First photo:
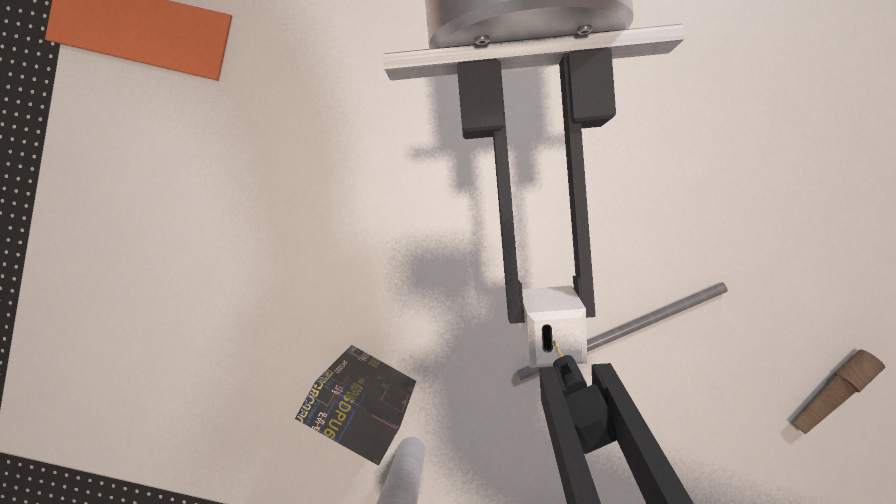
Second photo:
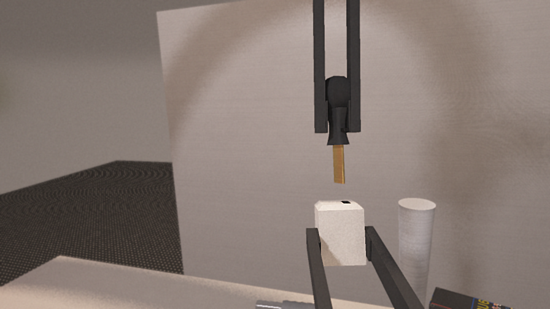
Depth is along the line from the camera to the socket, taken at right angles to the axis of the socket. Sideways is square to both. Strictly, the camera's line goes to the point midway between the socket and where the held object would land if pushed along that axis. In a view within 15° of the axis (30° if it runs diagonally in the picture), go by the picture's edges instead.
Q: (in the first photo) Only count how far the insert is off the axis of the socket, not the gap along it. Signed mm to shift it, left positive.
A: 2.2 mm

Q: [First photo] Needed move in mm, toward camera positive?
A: 1.1 mm

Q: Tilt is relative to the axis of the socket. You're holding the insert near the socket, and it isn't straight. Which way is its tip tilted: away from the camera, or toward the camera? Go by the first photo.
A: away

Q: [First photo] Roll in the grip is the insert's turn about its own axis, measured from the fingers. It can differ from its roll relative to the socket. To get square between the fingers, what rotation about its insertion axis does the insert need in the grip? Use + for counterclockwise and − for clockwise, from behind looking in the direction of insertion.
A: -23°

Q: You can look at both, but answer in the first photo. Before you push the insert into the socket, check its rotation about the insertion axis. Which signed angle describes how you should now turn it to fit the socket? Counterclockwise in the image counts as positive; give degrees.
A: -23°
